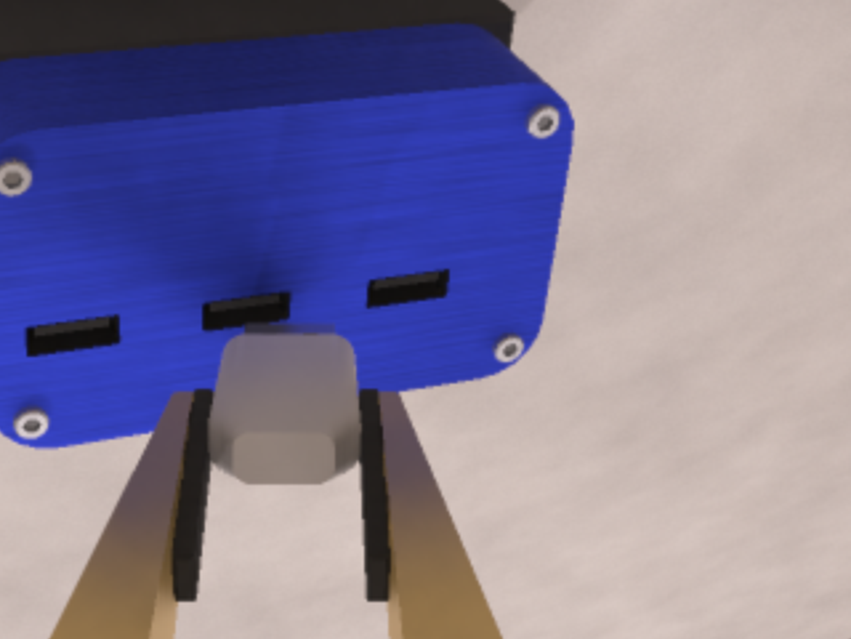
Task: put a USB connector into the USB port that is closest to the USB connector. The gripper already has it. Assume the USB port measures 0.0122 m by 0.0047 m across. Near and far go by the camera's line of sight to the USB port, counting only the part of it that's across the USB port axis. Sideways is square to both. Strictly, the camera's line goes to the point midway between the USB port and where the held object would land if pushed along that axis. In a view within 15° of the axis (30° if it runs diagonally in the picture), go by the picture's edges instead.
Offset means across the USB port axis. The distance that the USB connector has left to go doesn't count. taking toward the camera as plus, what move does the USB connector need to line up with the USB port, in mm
+4.3 mm
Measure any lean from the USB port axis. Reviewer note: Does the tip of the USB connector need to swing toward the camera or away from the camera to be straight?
The tip needs to swing 24° toward the camera.
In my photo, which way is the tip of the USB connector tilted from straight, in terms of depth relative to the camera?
Away from the camera
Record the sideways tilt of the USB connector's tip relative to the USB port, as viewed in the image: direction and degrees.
Right, 9°
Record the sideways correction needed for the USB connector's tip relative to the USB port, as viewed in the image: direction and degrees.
Left, 9°
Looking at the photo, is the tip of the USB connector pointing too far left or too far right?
It's pointing too far right.
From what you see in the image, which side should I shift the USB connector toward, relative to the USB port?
The left
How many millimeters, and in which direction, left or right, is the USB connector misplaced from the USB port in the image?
3.3 mm, right
